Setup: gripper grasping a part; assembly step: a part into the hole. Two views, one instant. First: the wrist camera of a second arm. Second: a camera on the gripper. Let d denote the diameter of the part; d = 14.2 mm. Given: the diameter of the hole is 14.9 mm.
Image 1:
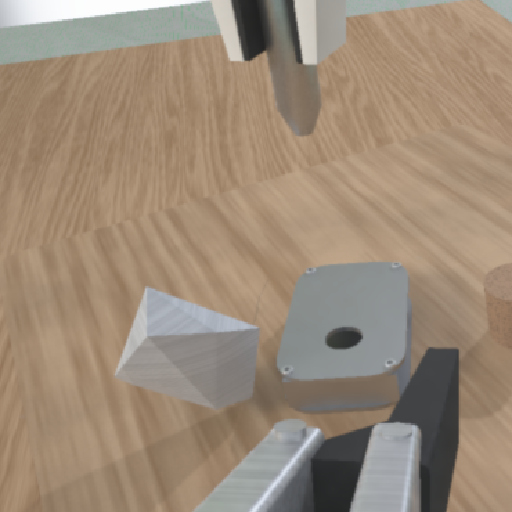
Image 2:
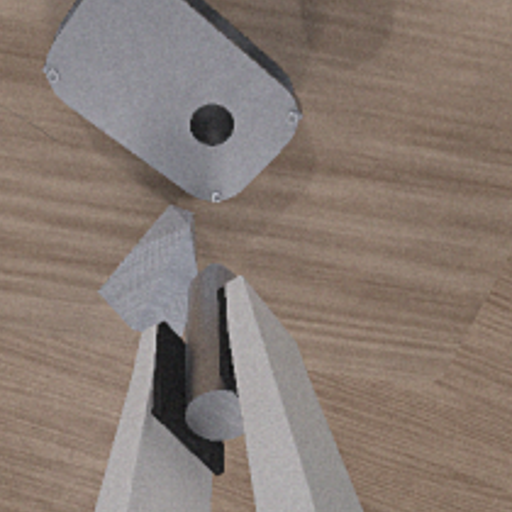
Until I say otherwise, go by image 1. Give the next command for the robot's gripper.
It's lined up and straight, so slide it straight in.
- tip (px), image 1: (303, 132)
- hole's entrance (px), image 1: (343, 337)
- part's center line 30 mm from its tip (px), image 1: (287, 33)
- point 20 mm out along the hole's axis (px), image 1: (335, 295)
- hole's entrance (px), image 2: (212, 125)
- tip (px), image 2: (215, 273)
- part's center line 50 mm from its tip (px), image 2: (220, 410)
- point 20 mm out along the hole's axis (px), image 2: (212, 153)
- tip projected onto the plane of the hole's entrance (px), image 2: (212, 125)
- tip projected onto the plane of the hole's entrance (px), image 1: (343, 337)
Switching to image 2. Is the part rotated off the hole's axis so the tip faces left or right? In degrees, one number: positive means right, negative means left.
0
